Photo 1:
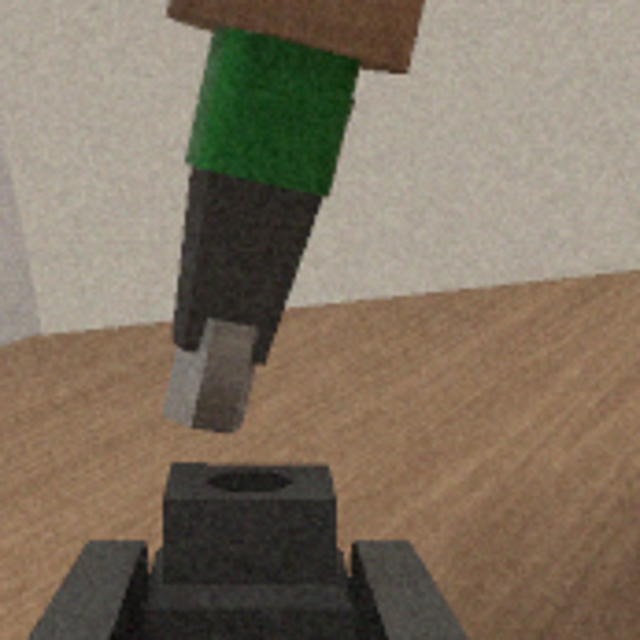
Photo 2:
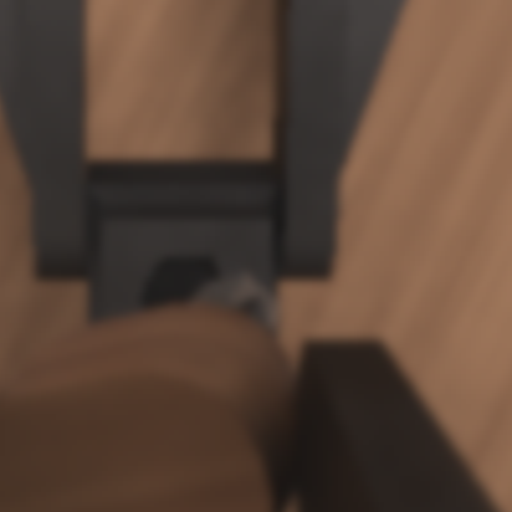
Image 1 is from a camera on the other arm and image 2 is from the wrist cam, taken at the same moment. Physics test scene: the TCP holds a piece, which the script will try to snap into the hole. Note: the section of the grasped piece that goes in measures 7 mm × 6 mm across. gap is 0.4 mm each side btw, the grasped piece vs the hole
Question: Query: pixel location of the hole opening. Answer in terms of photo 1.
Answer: (249, 480)
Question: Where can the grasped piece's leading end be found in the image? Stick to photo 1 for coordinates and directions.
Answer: (201, 422)
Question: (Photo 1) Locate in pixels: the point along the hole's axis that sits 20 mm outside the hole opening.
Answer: (251, 237)
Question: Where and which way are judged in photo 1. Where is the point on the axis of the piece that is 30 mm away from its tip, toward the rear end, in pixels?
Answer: (284, 57)
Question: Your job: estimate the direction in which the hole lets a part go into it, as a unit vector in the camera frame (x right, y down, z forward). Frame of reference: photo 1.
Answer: [-0.01, 0.98, 0.19]
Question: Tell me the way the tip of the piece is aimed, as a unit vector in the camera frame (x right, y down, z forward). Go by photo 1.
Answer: [-0.22, 0.96, 0.17]
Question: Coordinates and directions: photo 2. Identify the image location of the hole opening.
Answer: (185, 296)
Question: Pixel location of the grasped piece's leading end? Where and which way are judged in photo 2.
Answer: (237, 313)
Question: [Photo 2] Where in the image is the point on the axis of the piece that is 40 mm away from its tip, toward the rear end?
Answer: (129, 469)
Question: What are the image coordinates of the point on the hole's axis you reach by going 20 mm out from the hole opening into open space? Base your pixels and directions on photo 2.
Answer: (194, 359)
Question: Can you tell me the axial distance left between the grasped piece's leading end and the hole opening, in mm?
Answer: 5 mm
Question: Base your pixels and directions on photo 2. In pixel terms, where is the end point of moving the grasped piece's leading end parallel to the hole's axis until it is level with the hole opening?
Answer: (234, 300)
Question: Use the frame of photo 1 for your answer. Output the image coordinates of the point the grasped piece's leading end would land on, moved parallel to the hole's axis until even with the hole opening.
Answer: (201, 479)
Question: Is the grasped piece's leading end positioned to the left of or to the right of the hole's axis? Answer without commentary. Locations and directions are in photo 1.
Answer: left
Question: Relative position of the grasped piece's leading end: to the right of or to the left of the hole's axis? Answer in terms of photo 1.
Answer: left
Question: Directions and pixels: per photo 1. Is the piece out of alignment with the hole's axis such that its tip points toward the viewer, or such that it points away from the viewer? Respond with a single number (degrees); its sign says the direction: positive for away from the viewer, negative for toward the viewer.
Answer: -0.1
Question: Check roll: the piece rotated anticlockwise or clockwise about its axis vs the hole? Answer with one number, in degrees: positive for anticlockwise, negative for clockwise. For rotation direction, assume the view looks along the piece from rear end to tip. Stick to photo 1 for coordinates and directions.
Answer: 16.6
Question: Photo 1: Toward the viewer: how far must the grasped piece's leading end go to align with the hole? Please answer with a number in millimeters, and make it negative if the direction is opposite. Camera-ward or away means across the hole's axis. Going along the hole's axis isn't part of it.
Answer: 0
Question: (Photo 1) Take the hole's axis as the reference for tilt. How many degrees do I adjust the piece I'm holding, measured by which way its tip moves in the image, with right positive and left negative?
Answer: 12.5°
